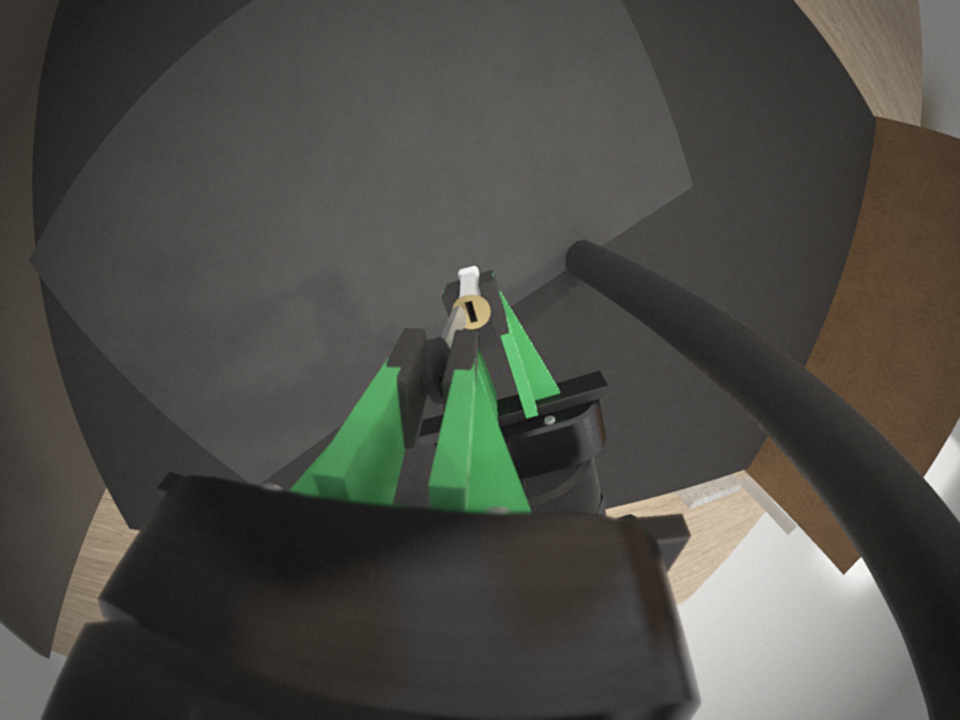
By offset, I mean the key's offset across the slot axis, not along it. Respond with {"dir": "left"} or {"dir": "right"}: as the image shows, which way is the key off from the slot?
{"dir": "left"}

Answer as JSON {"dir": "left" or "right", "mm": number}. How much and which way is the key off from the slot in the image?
{"dir": "left", "mm": 3.6}

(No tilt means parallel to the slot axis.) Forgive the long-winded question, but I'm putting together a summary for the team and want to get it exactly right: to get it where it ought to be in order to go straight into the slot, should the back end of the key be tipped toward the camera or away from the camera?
Toward

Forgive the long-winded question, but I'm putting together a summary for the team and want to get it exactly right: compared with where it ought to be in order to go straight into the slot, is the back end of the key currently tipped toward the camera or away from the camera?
Away

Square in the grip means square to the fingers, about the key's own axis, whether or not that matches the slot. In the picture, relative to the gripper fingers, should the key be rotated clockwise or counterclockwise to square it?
It should be rotated clockwise.

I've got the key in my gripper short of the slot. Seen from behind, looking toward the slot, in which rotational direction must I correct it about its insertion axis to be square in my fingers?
Clockwise

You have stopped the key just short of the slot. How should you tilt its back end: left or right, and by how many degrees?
Right, 9°

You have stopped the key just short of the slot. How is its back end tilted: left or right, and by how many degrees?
Left, 9°
